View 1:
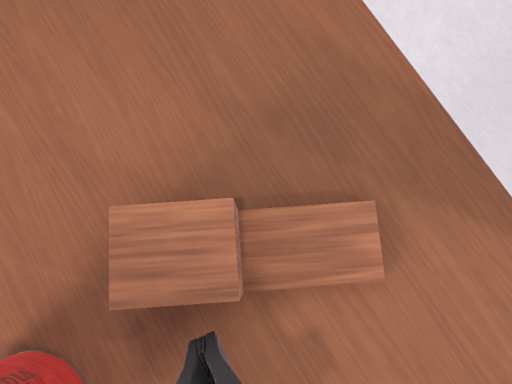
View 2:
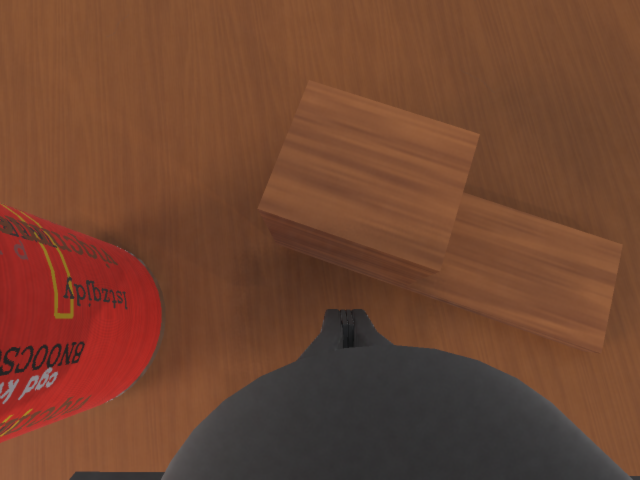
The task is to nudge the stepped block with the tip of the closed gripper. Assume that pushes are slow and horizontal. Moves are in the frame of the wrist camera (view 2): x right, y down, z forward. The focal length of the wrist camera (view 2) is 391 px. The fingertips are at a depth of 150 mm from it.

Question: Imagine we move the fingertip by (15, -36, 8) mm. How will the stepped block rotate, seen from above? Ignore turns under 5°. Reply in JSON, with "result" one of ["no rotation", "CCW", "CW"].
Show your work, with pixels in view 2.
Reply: The push goes from (344, 337) to (380, 244).
In view 2, it goes mostly up.
The center of mass is at (394, 213).
The push's line passes through the center of mass.
Pushing up, through the center of mass, slides it with almost no turn.
Answer: {"result": "no rotation"}
